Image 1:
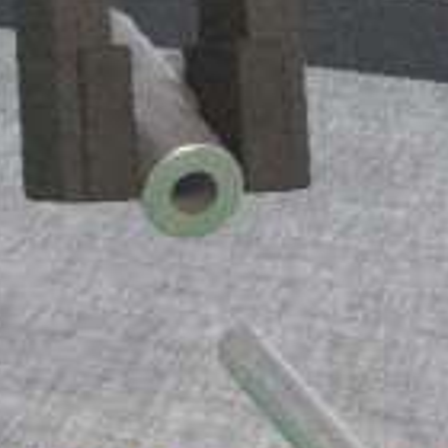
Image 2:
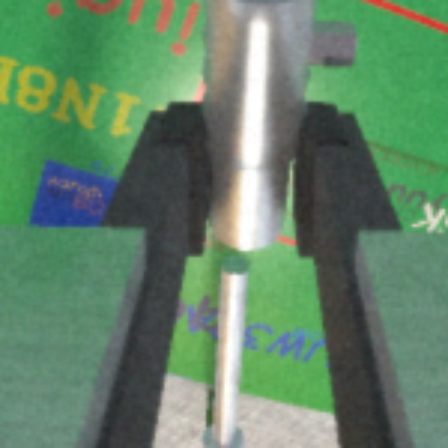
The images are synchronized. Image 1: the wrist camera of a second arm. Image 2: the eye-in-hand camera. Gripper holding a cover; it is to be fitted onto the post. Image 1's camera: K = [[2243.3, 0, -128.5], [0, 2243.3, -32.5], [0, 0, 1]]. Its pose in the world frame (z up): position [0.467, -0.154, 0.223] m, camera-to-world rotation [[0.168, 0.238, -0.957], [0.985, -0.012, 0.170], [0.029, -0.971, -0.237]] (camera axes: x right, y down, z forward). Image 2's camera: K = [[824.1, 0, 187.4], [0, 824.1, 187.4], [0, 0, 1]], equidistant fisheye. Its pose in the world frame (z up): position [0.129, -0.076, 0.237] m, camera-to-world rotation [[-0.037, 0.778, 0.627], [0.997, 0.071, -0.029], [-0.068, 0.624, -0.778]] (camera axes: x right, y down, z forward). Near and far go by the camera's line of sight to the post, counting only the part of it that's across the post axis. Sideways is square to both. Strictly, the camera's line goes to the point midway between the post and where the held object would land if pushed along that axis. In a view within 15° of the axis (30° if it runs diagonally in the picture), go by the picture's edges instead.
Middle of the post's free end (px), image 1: (239, 347)
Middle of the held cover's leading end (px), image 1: (194, 193)
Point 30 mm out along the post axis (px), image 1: (156, 253)
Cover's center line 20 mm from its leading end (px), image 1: (143, 127)
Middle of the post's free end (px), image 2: (235, 265)
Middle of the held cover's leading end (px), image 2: (246, 222)
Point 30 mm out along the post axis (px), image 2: (243, 139)
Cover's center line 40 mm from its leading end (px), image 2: (258, 20)
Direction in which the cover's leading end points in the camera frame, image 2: [0.01, 0.71, 0.70]
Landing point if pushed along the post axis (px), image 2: (240, 307)
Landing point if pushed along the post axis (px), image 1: (256, 255)

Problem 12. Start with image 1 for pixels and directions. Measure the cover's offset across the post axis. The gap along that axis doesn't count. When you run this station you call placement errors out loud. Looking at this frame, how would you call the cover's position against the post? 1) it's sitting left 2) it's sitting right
2

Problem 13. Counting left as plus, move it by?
8.6 mm

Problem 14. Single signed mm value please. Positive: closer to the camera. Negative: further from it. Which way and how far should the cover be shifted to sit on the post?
-7.3

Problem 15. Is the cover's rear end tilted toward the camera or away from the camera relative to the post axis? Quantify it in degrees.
Toward, 5°

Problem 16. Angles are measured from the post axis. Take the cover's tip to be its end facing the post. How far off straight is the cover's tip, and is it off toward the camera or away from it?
5°, away from the camera

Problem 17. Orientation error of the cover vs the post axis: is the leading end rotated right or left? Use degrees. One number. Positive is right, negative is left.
-4

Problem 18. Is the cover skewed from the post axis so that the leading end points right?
No
